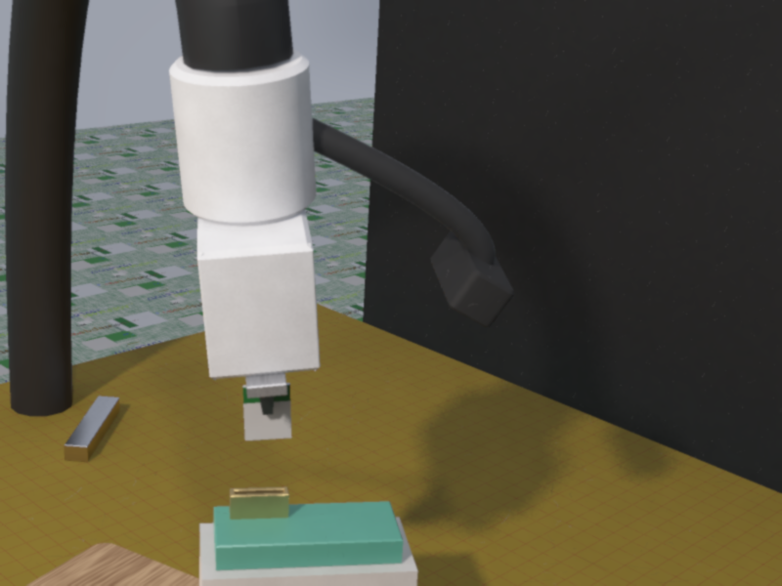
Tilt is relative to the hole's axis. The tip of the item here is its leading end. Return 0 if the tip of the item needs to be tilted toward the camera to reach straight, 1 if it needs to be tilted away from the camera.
0
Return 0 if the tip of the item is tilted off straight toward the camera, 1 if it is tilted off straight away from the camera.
1
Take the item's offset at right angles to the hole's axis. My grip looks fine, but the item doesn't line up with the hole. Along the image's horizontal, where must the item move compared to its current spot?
To the left of it.
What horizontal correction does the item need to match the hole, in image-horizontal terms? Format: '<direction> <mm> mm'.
left 4 mm
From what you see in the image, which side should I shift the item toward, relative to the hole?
The left
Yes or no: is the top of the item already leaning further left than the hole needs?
yes
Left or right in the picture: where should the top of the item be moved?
Right
